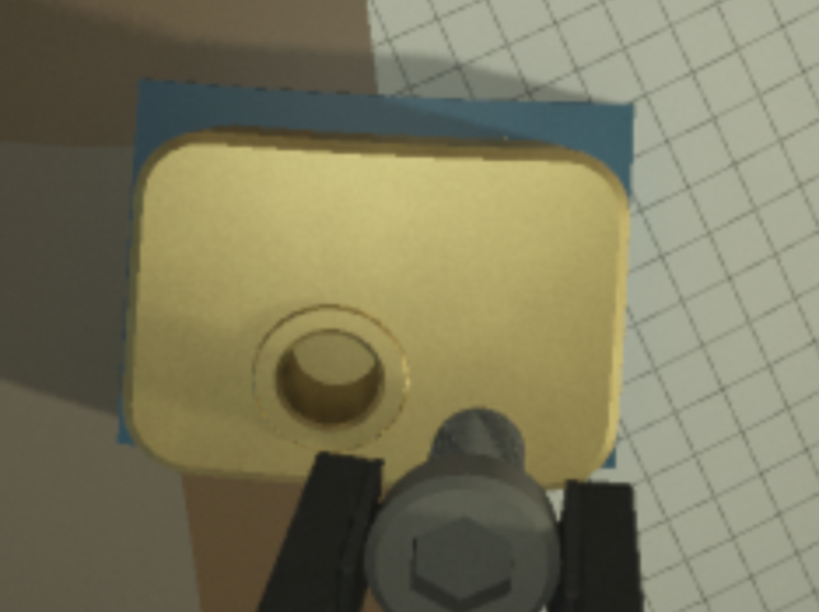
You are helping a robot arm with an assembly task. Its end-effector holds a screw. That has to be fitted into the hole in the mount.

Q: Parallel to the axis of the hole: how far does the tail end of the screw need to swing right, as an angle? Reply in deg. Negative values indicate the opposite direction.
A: 5.7
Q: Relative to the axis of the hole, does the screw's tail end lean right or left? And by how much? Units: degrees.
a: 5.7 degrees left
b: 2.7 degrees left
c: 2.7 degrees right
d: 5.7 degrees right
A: a
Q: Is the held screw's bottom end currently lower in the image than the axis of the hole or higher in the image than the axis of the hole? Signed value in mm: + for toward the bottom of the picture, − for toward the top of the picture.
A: 8.2
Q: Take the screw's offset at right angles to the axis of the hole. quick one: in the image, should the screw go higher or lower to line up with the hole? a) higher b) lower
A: a
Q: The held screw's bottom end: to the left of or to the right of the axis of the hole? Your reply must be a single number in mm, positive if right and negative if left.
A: 18.8
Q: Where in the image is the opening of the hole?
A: (329, 380)
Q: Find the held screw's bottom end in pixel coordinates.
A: (478, 448)
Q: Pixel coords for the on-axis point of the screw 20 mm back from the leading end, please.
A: (472, 491)
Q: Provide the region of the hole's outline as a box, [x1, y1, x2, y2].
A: [280, 334, 379, 426]
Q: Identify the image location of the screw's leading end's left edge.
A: (432, 448)
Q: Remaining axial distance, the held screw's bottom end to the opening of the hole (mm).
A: Can't tell exactly when looking along the axis: roughly 0 to 20 mm. A side view would help.
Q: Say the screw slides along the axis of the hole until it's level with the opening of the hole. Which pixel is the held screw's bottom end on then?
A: (475, 438)
